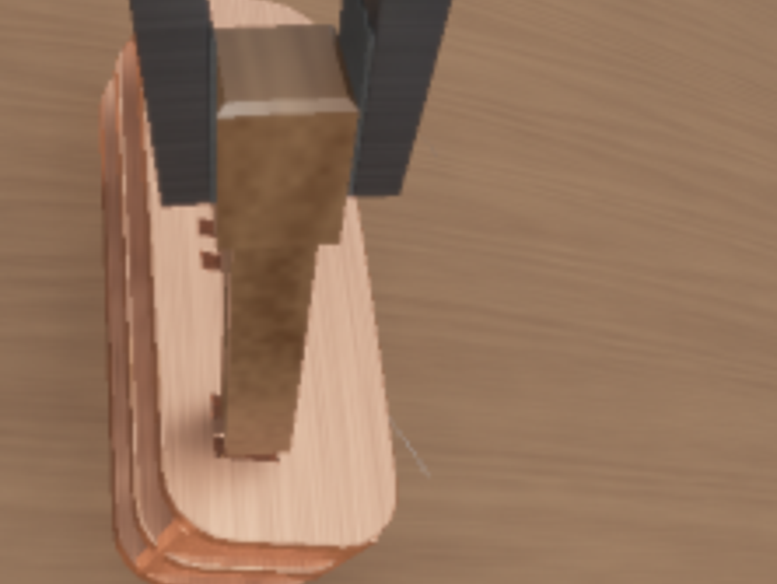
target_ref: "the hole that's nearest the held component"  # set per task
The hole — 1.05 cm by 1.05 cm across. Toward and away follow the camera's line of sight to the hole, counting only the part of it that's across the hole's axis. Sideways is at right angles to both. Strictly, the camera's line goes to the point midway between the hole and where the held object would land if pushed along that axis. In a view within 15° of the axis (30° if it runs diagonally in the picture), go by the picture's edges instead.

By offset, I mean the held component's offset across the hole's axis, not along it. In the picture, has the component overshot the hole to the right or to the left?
It has overshot to the right.

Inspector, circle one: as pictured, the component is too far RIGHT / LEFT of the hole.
Right

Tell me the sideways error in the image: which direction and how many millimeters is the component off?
Right, 1 mm

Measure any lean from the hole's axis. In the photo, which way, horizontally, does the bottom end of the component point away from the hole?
Right

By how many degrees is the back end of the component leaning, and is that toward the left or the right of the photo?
19°, toward the left.
